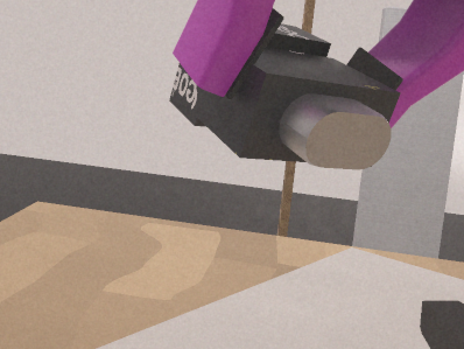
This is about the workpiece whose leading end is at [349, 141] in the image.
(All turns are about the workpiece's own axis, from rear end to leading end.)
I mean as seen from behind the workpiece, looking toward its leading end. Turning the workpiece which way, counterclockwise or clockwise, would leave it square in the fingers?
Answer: counterclockwise
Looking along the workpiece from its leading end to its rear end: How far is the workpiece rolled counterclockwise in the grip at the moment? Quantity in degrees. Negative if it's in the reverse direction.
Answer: +13
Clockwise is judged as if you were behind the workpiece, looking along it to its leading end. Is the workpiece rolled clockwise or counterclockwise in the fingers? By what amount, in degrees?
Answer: 13° clockwise
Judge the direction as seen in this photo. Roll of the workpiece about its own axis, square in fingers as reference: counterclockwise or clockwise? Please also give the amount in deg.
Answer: 13° counterclockwise
